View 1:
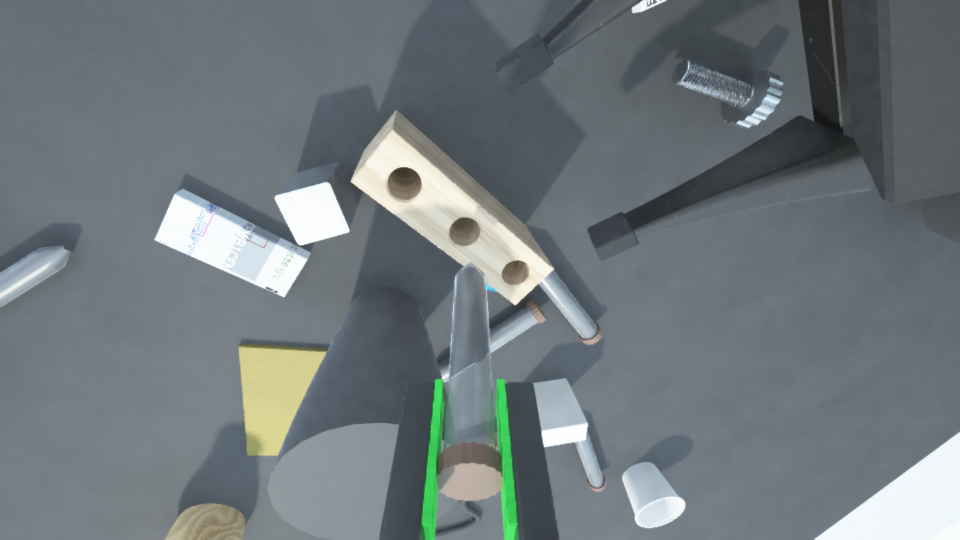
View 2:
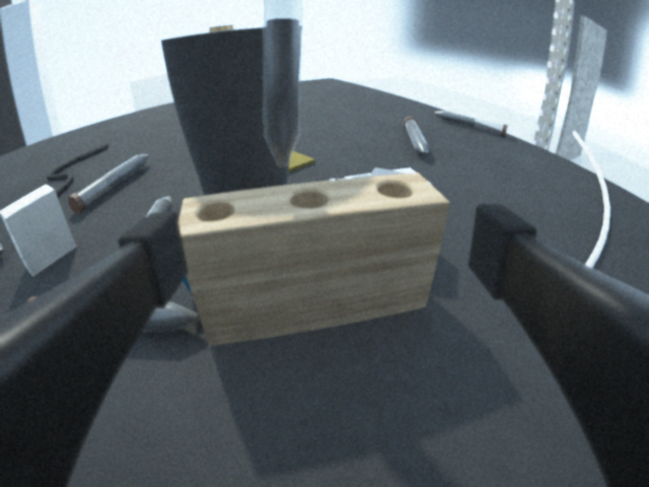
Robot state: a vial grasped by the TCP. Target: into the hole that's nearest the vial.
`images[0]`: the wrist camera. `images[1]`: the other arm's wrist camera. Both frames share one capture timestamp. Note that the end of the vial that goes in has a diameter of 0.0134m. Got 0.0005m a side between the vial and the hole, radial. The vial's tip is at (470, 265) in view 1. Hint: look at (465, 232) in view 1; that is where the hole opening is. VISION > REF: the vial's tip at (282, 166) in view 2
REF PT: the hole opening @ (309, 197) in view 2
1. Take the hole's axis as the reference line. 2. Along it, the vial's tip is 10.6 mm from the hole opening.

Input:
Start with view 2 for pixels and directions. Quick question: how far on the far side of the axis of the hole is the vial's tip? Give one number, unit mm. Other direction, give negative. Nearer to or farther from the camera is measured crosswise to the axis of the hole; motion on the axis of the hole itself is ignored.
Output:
6
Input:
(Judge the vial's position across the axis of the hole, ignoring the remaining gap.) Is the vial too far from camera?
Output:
Yes
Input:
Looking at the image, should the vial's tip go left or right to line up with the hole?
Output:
Right
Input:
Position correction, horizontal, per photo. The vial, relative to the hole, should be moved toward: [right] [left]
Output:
Right
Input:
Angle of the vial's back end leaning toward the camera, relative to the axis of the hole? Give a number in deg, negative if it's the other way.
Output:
-9
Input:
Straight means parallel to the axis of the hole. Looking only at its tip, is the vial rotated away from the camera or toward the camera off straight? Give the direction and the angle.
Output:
Toward the camera, 9°
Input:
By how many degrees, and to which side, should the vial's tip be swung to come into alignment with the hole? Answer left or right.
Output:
2 degrees, right
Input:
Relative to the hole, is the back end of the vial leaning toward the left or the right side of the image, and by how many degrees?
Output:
Toward the right side, 2 degrees
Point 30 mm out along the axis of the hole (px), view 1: (474, 263)
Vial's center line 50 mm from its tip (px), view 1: (470, 343)
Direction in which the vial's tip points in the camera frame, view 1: [-0.01, -0.54, 0.84]
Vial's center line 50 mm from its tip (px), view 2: (282, 30)
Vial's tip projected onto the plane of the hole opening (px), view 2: (283, 191)
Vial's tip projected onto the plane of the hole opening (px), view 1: (467, 254)
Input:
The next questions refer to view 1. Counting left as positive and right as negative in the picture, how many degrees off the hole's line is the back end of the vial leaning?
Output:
9°
